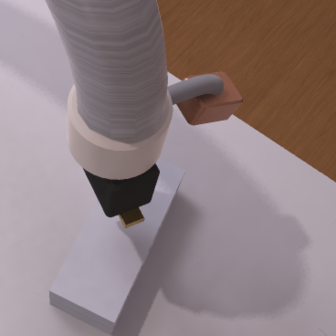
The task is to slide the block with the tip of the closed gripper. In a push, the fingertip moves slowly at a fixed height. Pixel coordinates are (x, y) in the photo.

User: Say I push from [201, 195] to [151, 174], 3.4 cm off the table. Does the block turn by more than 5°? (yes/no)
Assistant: yes
